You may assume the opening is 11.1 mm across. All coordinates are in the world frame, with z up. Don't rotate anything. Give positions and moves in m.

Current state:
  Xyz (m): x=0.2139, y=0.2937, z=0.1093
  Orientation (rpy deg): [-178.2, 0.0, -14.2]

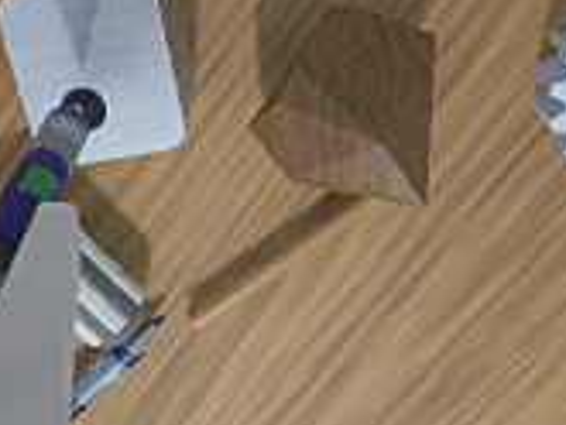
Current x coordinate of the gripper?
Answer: 0.2139 m
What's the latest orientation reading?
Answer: [-178.2, 0.0, -14.2]
